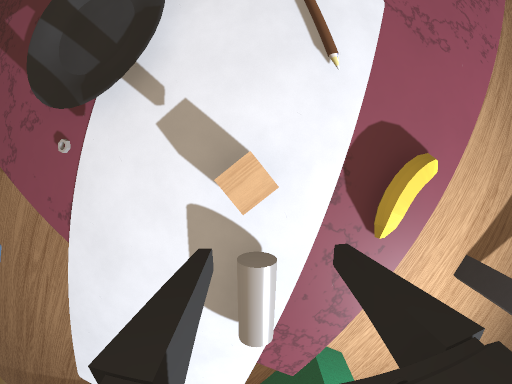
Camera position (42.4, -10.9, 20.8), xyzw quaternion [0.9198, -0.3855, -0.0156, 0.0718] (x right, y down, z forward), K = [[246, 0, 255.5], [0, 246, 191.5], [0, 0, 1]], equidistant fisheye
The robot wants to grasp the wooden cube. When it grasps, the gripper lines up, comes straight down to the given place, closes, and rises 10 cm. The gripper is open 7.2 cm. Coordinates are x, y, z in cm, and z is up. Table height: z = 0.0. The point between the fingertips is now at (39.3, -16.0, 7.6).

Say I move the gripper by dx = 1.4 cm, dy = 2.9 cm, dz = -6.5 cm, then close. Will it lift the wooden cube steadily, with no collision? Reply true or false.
true

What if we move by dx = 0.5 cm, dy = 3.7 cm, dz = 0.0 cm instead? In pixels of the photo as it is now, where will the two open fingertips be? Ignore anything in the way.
(171, 208) and (299, 206)

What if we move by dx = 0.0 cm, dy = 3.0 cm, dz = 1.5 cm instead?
(167, 231) and (307, 230)
